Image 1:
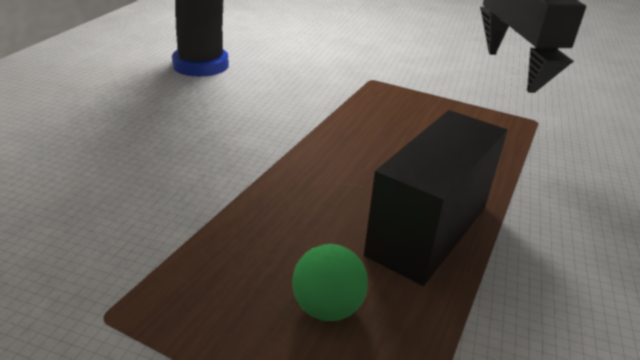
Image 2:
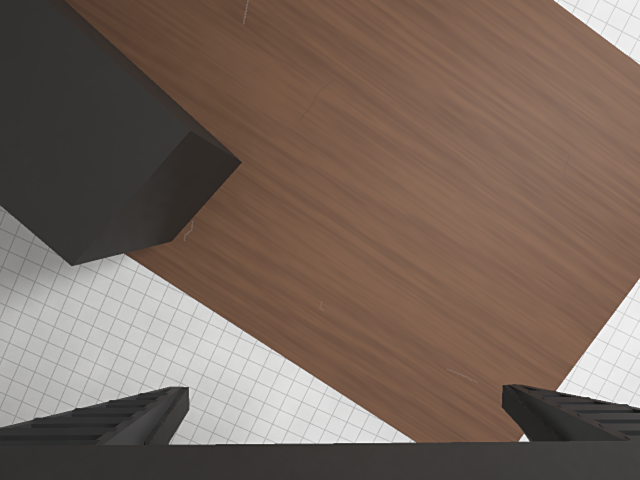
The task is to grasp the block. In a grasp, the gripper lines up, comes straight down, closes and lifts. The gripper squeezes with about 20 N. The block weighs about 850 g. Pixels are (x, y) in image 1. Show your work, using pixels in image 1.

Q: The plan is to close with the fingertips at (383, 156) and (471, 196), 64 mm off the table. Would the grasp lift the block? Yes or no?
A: Way in: clear.
The fingers overlap it by 34 mm from their tips.
Width at the pads: 63 mm
Once gripped, the pads press on it head-on.
Weight: about 850 g
Center of mass: (437, 191), 5 mm horizontally from the middle of where it's gripped
The pads can hold that.
Answer: Yes
